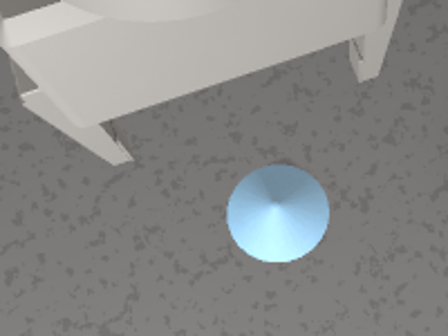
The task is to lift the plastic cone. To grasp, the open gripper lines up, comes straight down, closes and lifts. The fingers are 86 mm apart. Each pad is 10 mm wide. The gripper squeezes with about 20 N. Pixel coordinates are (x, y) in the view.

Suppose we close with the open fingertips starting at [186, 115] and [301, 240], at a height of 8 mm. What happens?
It slips out of the fingers as they lift.
